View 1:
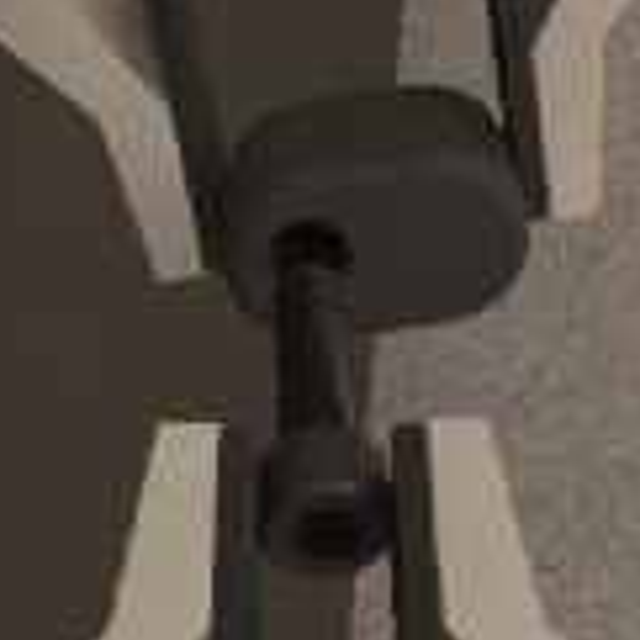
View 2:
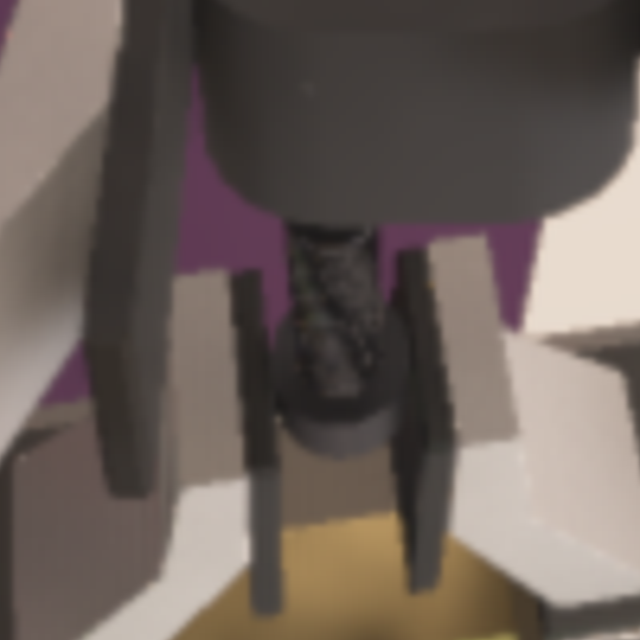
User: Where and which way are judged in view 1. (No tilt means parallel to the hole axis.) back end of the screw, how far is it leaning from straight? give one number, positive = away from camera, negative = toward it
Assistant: +10°
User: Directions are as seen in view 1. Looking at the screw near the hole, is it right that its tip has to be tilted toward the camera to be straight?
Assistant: No
